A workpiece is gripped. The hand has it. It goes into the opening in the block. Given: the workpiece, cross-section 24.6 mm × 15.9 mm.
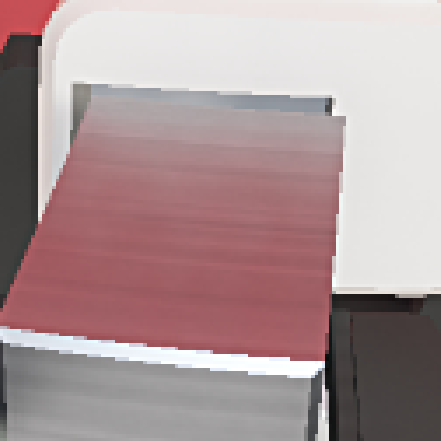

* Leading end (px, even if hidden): [216, 169]
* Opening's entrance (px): [198, 168]
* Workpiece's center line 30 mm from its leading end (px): [171, 358]
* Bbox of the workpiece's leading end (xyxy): [102, 99, 337, 236]
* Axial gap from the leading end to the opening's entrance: 2 mm
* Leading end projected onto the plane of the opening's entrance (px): [217, 162]

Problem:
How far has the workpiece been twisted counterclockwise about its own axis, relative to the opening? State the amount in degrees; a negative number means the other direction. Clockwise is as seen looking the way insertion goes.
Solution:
0

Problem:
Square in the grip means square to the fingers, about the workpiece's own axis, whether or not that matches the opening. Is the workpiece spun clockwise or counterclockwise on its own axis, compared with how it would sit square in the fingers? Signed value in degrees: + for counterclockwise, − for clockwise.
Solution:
1

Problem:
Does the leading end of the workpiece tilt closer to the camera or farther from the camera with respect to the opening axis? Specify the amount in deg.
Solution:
Closer, 8 degrees

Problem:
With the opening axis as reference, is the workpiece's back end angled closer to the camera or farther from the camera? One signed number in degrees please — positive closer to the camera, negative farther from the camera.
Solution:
-8

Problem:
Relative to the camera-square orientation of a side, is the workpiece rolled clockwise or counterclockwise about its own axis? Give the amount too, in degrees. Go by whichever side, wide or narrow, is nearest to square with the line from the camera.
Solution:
Counterclockwise, 9 degrees

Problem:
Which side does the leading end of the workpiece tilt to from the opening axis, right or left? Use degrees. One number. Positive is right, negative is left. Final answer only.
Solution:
3

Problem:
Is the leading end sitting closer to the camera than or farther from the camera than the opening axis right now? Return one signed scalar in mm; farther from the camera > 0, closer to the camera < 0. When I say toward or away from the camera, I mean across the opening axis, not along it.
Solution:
-1
